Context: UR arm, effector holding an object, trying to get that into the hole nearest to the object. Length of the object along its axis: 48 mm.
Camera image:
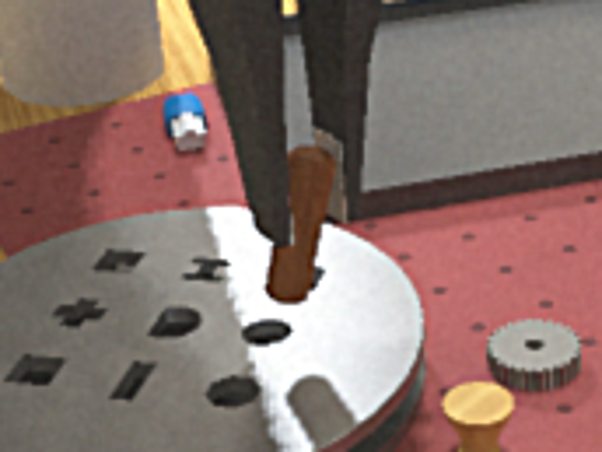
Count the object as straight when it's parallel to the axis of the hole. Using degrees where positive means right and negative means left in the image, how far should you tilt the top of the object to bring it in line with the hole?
-14.6°
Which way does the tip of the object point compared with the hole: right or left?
Left
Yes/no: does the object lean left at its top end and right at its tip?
no
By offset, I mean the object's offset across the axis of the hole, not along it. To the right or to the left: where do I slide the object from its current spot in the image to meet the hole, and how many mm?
To the left, 6 mm
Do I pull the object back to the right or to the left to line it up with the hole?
left
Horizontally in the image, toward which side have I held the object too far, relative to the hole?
The right.
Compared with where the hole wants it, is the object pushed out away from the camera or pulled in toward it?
Pulled in
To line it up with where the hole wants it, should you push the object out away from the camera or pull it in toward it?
Push out
